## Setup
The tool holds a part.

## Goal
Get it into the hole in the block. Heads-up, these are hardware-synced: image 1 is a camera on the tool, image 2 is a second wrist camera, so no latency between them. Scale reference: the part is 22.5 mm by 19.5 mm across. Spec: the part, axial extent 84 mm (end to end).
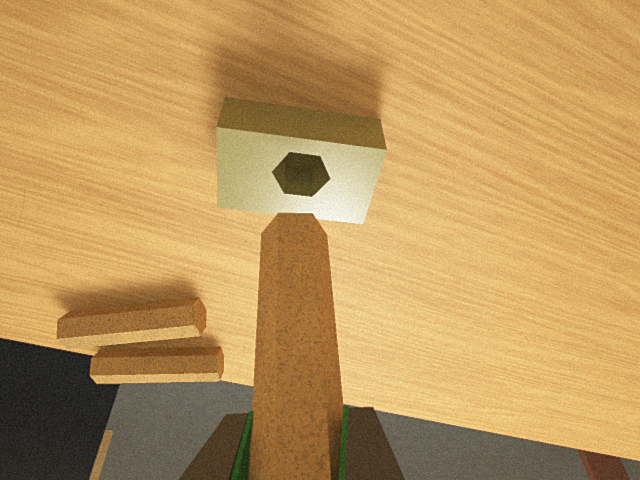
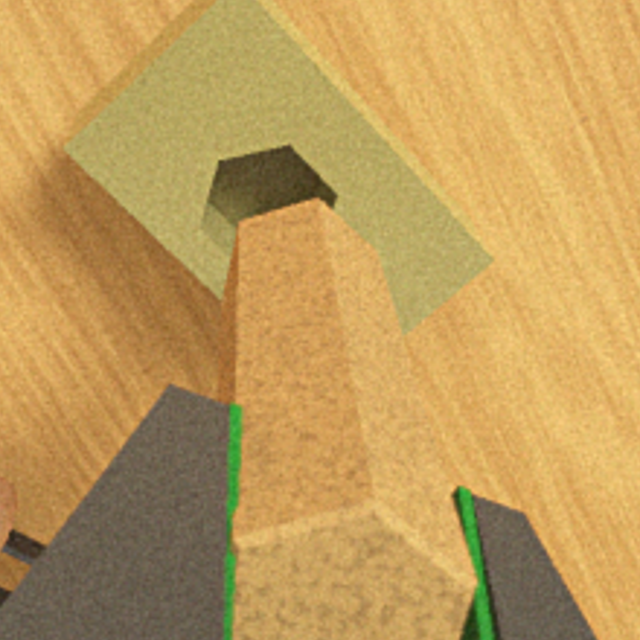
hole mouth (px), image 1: (301, 175)
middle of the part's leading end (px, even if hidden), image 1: (294, 232)
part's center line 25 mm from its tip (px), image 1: (295, 290)
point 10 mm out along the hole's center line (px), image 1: (301, 192)
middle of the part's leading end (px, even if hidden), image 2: (299, 272)
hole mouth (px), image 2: (268, 211)
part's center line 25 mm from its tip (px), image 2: (306, 340)
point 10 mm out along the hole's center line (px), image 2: (271, 232)
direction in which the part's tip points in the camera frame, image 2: [-0.05, -0.38, 0.92]
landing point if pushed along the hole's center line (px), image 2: (287, 207)
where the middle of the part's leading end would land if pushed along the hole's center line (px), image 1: (296, 180)
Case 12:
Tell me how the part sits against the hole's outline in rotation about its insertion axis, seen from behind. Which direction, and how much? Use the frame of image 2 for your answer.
Counterclockwise, 4 degrees
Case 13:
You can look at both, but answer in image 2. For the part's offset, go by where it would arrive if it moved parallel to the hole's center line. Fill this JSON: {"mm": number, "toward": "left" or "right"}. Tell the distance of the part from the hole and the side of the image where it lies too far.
{"mm": 3.1, "toward": "right"}
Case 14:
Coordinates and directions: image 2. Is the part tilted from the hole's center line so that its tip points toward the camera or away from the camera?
away
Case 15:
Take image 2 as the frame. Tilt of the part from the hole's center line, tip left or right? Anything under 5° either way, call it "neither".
neither
